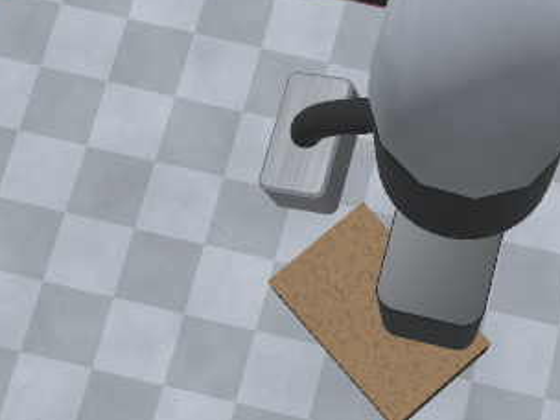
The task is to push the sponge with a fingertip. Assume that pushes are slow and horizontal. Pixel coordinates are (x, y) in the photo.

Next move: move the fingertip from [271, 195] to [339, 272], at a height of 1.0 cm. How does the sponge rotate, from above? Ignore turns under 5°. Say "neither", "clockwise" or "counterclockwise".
neither
